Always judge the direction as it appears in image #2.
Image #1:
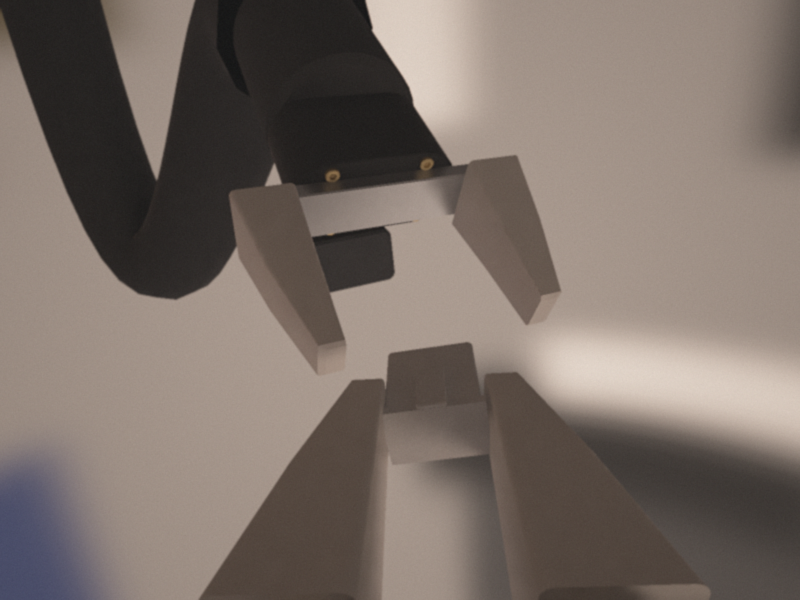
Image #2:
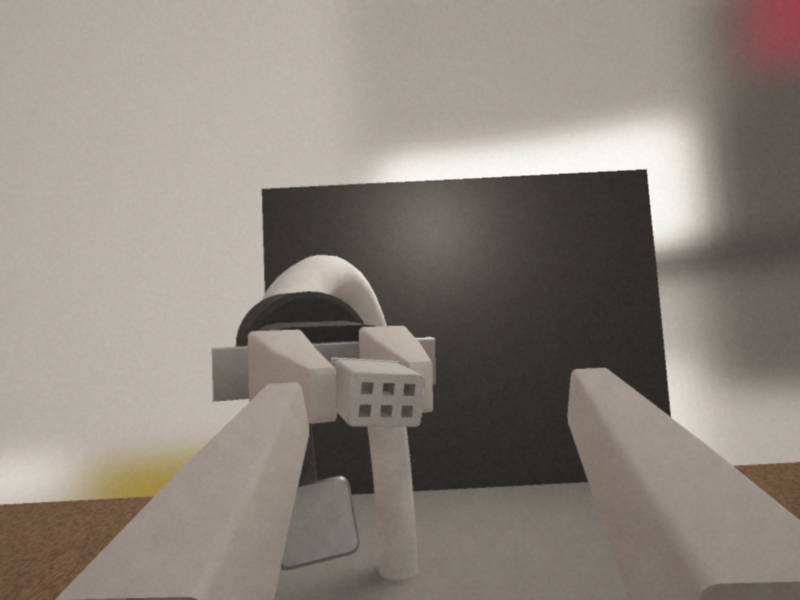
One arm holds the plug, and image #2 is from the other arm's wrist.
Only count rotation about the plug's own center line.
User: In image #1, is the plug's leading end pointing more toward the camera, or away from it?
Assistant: Away
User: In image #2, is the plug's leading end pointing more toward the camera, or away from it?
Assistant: Toward
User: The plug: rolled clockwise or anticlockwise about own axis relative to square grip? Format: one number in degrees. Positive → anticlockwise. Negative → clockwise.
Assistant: -6
